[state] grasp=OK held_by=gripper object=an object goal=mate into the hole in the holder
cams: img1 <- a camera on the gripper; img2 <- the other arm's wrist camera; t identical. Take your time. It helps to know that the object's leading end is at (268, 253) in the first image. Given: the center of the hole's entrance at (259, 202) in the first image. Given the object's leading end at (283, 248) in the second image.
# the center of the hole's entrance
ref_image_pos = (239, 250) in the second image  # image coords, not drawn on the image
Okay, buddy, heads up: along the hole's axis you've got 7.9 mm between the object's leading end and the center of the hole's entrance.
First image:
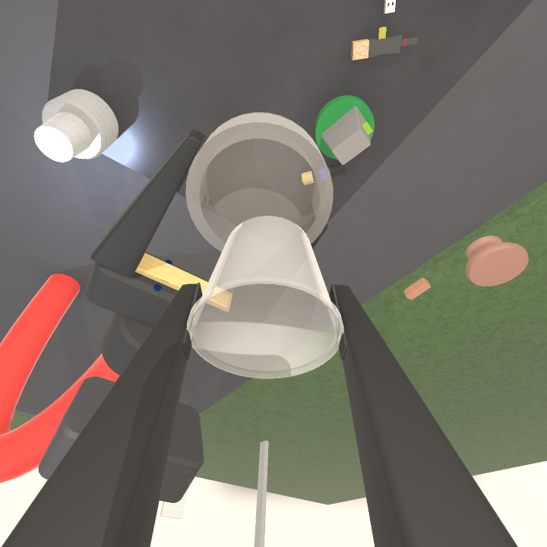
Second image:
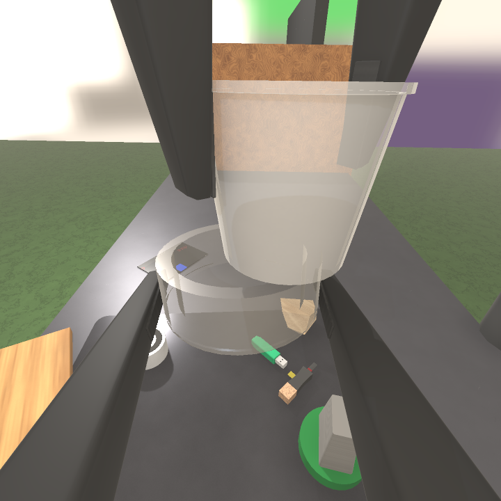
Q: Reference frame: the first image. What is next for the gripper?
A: Tilt the object's rear end 5 deg towards the camera, pivoting on its leading end. Shift the object 21.6 mm towards the camera. Then slide it straight in.
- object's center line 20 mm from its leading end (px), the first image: (267, 282)
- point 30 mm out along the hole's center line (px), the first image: (257, 235)
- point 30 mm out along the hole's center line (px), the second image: (235, 174)
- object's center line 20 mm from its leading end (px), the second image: (287, 192)
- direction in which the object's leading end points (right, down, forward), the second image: [-0.01, 0.86, 0.52]
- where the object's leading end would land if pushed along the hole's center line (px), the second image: (282, 268)
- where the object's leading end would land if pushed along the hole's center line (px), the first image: (268, 244)

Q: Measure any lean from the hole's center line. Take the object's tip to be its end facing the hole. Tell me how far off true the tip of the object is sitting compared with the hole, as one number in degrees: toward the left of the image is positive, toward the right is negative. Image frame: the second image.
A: 2°

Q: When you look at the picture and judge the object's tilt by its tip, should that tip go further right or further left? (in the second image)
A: The tip should go further right.
